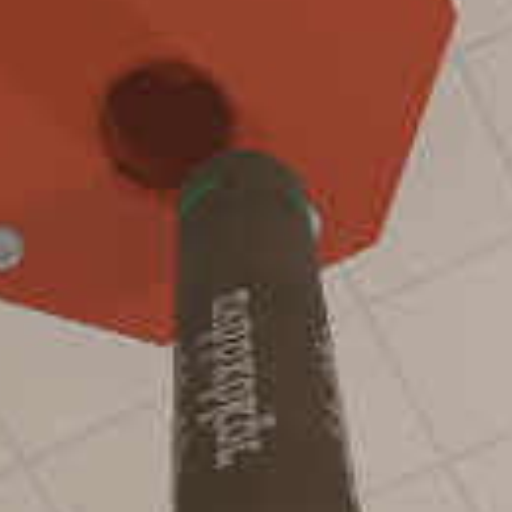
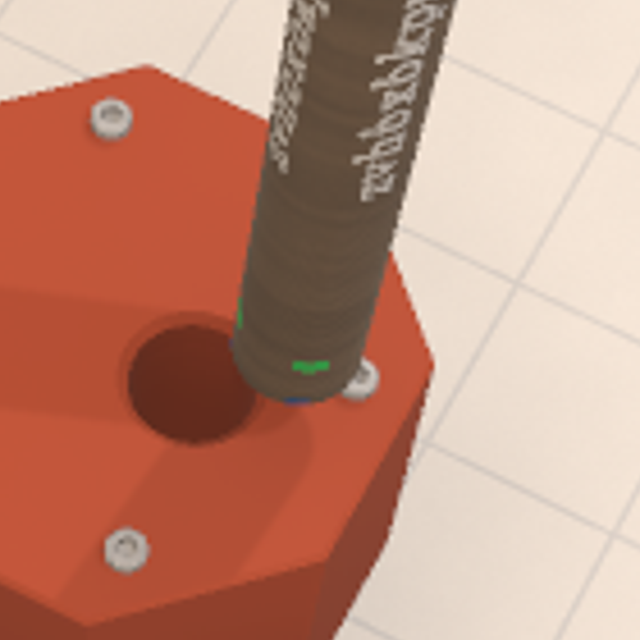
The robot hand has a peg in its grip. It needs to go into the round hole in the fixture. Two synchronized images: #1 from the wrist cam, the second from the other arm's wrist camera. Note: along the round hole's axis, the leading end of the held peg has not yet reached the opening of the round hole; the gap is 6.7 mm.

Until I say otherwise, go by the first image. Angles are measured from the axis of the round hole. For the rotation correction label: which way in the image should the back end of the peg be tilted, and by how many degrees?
Left, 2°
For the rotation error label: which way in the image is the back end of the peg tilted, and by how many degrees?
Right, 2°
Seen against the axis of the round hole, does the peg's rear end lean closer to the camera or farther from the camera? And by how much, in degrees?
1 deg closer
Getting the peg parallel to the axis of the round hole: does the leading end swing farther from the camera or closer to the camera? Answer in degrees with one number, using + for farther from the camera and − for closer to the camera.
-1
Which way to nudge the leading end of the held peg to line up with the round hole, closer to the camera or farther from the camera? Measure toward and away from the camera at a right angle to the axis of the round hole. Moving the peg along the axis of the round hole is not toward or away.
closer
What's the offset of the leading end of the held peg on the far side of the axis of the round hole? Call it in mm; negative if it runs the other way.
5
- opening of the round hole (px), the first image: (163, 131)
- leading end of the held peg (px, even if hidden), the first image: (241, 210)
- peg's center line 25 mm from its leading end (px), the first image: (249, 310)
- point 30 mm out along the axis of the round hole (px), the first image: (144, 240)
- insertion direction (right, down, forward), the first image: [0.00, -0.32, 0.95]
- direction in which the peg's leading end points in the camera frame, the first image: [-0.04, -0.32, 0.95]
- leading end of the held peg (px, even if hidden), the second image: (296, 350)
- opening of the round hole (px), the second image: (193, 378)
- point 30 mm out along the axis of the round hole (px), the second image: (208, 221)
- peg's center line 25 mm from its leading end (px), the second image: (327, 210)
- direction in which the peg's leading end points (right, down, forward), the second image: [-0.04, 0.35, 0.93]
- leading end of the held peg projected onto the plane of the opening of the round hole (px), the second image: (290, 382)
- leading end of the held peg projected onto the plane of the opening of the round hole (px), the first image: (242, 187)
